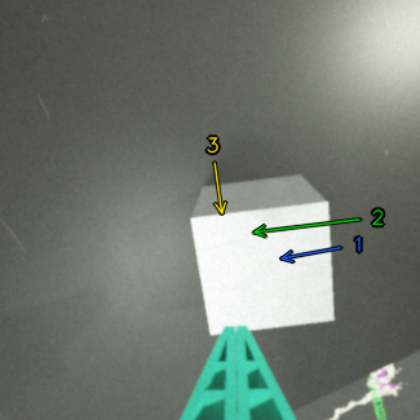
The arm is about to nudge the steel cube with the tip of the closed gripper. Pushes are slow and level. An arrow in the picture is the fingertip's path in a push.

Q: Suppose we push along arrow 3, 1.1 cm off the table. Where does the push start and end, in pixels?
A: From [214, 162] to [221, 213]

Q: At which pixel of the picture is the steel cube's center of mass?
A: [260, 245]

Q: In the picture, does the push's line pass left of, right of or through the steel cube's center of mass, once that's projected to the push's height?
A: Left of it

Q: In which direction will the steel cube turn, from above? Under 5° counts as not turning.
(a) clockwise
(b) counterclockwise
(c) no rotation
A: b
